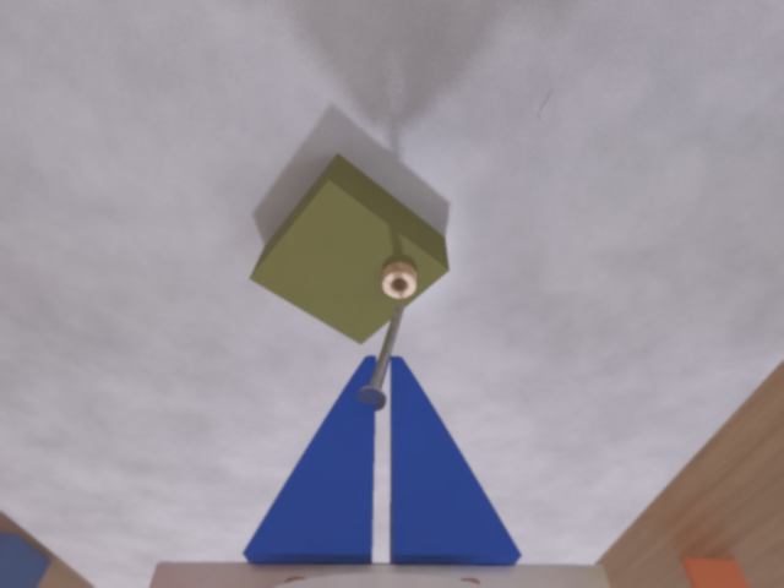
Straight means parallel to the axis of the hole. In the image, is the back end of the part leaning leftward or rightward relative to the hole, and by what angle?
Leftward, 7.5°

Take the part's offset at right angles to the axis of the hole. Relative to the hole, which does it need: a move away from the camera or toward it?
toward

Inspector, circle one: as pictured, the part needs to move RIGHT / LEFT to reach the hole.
Left

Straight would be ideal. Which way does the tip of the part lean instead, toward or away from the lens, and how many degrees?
Away from the lens, 13.7°

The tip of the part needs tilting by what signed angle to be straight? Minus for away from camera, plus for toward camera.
+13.7°

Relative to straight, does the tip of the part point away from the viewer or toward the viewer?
away
